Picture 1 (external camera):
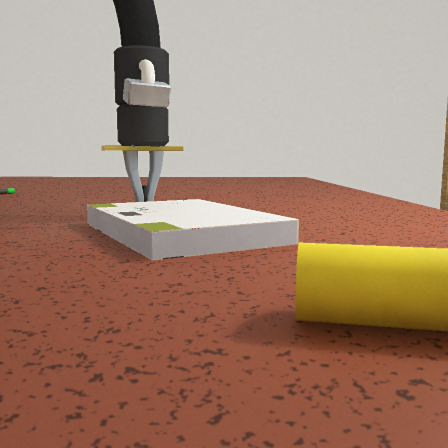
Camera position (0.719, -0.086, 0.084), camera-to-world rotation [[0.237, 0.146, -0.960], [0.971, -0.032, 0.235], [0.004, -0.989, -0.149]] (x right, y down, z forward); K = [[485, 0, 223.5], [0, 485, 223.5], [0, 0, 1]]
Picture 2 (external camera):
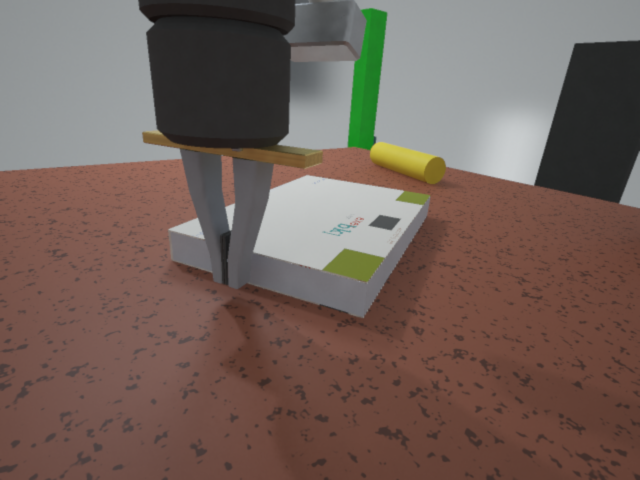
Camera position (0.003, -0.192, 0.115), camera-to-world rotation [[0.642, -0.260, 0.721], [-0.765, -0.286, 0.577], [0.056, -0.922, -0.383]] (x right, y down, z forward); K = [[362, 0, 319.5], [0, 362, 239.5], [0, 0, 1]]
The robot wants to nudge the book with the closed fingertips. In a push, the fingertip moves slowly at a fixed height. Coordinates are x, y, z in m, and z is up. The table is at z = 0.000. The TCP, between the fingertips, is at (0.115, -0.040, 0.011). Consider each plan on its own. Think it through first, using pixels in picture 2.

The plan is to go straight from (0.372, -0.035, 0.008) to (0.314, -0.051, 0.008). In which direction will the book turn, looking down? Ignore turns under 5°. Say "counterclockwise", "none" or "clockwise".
Center of mass: (325, 221)
Path: (421, 201) to (409, 216)
Looking along the push, its line passes 0.059 m left of the center of mass.
Pushing on the left turns it clockwise.
Answer: clockwise

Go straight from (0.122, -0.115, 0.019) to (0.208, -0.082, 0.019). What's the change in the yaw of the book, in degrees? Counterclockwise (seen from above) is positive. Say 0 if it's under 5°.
Center of mass: (325, 221)
Path: (346, 317) to (381, 246)
Looking along the push, its line passes 0.056 m right of the center of mass.
Pushing on the right turns it counterclockwise.
Answer: 14

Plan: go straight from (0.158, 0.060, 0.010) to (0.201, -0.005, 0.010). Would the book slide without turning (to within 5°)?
Center of mass: (325, 221)
Path: (199, 221) to (292, 229)
Looking along the push, its line passes 0.023 m right of the center of mass.
Pushing on the right turns it counterclockwise.
Answer: No

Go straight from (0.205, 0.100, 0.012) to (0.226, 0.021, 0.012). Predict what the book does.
Center of mass: (325, 221)
Path: (217, 197) to (291, 212)
Looking along the push, its line passes 0.002 m left of the center of mass.
That leaves almost no lever to turn it.
Answer: It slides along with almost no turn.

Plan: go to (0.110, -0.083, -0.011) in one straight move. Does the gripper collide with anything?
Path of the gripper's tip: (231, 280) to (277, 349)
Height above the table: 0.011 m to -0.011 m
After 0.025 m, a finger hits the table at (262, 309).
Answer: Yes

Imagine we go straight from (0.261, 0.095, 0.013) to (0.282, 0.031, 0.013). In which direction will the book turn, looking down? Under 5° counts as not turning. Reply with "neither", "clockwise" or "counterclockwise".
Center of mass: (325, 221)
Path: (264, 188) to (322, 198)
Looking along the push, its line passes 0.060 m left of the center of mass.
Pushing on the left turns it clockwise.
Answer: clockwise

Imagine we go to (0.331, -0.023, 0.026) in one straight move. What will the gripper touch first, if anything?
Path of the gripper's tip: (231, 280) to (395, 189)
Height above the table: 0.011 m to 0.026 m
After 0.012 m, a finger hits the book at (240, 248).
Answer: The book

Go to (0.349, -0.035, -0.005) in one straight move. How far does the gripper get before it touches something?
Path of the gripper's tip: (231, 280) to (409, 217)
Height above the table: 0.011 m to -0.005 m
After 0.012 m, a finger hits the book at (240, 248).
Answer: About 0.012 m
